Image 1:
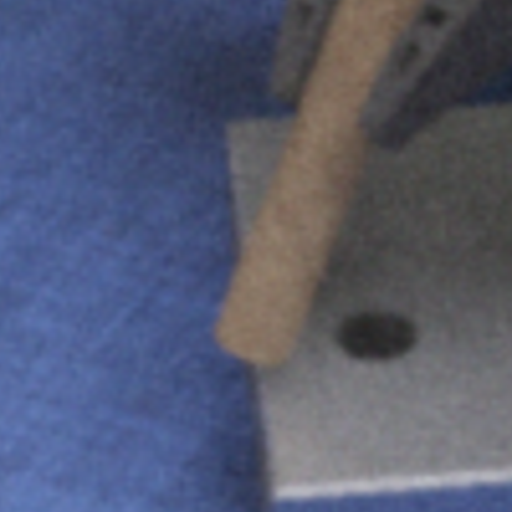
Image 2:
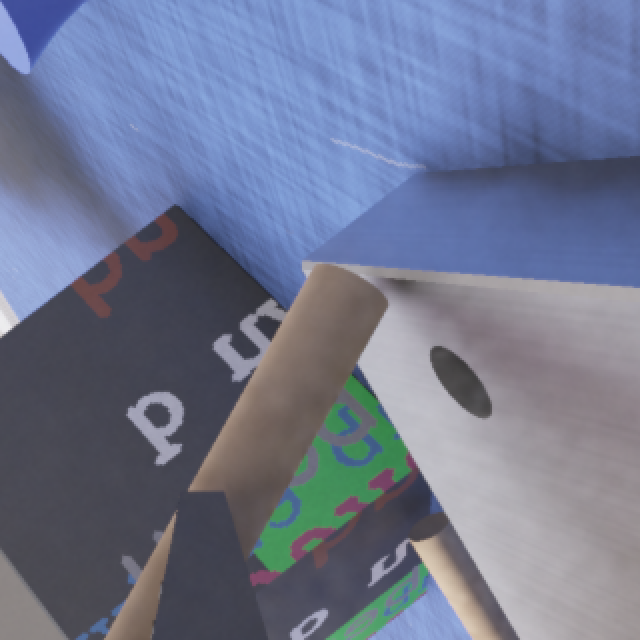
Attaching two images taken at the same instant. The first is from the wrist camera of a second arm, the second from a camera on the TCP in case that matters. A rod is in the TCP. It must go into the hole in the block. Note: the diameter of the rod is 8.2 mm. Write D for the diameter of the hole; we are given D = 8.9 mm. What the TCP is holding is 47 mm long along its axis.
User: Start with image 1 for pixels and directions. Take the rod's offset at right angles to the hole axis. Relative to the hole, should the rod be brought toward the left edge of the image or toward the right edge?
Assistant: It should be brought toward the right edge.
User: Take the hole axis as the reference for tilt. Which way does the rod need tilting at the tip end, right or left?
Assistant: Right
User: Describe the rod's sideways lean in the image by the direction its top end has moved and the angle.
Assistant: Right, 21°
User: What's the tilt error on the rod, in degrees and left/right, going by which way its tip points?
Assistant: 21° left
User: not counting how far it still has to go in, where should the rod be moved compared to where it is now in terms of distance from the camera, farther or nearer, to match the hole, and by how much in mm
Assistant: farther, 5.2 mm
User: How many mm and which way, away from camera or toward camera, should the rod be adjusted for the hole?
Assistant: 5.2 mm away from the camera.
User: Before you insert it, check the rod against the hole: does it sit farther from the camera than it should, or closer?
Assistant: Closer
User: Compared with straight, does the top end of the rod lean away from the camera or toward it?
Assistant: away
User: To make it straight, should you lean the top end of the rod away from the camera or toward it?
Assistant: toward
